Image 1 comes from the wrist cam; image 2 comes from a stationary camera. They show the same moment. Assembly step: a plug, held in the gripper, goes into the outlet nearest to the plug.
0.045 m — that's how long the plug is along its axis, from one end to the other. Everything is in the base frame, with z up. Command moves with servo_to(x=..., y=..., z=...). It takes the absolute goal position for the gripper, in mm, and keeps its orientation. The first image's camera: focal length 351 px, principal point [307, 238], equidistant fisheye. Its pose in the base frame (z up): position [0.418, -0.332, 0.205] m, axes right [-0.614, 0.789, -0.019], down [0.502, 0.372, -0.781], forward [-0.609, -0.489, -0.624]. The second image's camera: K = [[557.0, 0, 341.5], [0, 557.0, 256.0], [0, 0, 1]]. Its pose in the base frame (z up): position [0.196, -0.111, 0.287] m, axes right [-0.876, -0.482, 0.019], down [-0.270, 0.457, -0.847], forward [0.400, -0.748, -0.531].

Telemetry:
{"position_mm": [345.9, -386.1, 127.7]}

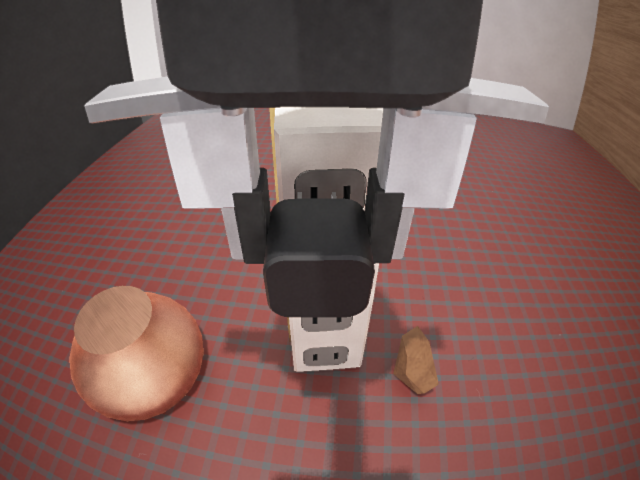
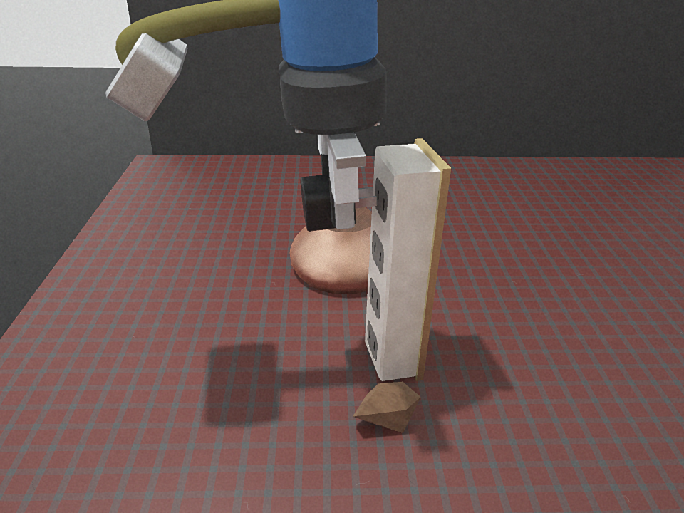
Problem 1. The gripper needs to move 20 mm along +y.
servo_to(x=345.9, y=-366.1, z=127.7)
